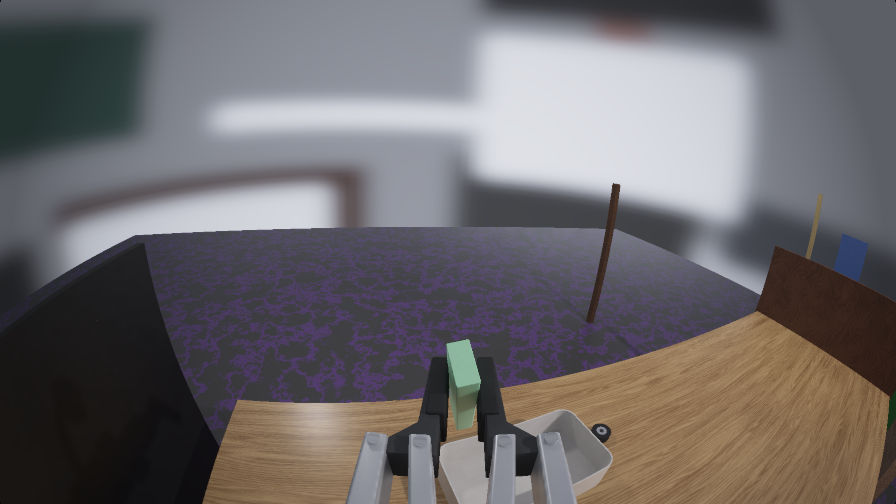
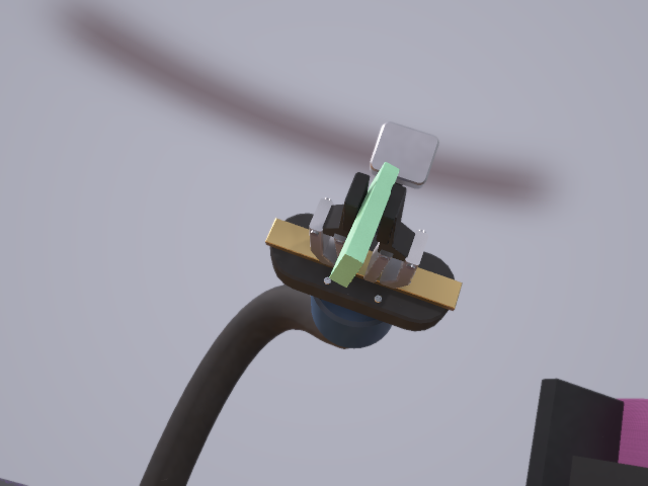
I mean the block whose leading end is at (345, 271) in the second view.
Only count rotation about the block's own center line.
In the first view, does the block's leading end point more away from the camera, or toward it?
Away

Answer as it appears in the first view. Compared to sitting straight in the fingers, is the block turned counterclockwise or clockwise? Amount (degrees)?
Counterclockwise, 13°
